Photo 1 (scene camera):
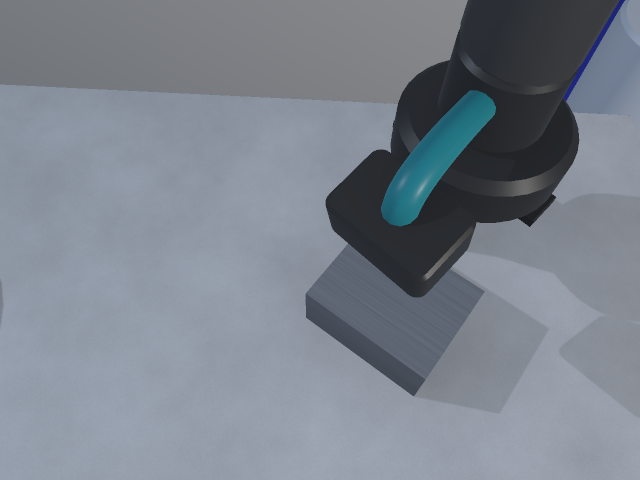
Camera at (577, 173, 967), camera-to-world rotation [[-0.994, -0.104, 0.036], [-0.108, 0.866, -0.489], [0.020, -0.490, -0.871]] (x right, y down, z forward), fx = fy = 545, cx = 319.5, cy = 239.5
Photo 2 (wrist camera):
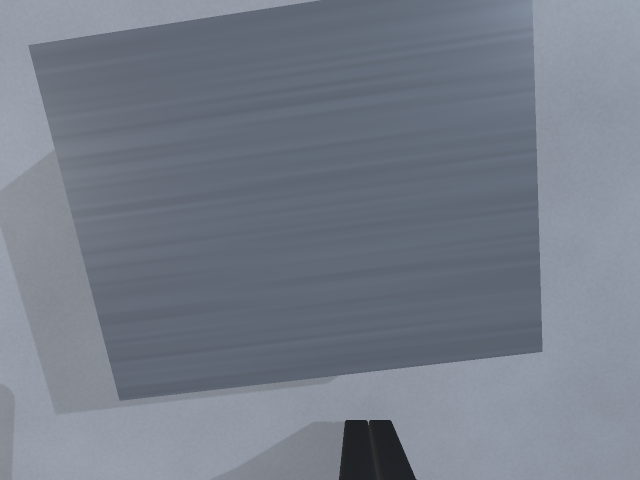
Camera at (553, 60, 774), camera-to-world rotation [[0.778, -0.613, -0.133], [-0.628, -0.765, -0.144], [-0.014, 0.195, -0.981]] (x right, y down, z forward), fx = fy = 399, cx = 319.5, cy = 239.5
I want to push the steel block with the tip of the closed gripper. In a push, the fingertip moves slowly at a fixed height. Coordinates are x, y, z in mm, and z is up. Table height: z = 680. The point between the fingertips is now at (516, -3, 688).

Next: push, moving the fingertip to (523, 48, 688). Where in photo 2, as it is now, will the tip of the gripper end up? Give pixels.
(255, 286)

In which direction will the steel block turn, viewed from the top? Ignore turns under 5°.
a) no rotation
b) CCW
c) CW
c
